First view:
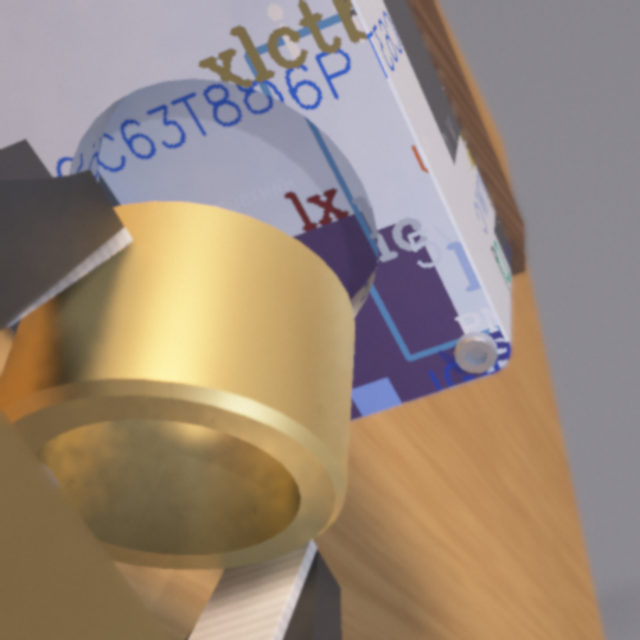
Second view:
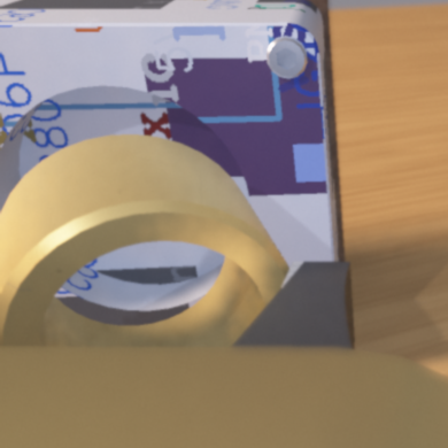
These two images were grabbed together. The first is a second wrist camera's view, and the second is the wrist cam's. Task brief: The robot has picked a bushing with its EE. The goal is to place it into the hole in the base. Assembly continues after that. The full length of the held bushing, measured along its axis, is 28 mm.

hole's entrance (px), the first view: (226, 234)
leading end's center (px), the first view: (204, 318)
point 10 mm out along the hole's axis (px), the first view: (207, 262)
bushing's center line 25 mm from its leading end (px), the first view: (174, 472)
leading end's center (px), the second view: (136, 250)
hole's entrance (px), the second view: (127, 206)
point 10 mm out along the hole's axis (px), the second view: (113, 227)
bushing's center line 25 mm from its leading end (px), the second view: (158, 326)
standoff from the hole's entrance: 16.4 mm
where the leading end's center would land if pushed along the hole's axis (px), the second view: (157, 213)
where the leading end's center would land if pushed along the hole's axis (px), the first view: (235, 266)

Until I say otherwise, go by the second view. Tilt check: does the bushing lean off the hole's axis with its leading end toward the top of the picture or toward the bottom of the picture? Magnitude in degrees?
up, 3.5 degrees

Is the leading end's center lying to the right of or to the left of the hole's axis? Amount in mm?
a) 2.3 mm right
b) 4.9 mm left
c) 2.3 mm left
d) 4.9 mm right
d

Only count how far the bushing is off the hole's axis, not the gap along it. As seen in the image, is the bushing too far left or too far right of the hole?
Too far right

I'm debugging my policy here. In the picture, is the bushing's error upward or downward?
Downward

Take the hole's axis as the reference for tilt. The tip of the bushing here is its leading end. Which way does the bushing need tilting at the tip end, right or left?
Right

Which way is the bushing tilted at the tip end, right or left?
Left

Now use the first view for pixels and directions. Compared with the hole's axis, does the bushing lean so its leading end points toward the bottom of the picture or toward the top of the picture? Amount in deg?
up, 18.7 degrees

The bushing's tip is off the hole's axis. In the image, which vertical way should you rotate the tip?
Down

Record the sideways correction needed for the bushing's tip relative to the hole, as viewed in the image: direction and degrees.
Right, 3.2°
